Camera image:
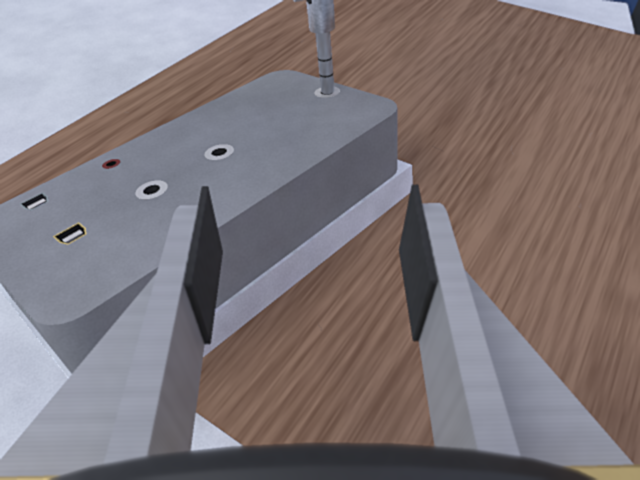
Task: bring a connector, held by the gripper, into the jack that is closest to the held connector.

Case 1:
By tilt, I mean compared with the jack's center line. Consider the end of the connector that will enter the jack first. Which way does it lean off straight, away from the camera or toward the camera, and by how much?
Away from the camera, 3°
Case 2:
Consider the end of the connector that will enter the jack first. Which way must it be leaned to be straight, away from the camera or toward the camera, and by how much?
Toward the camera, 3°
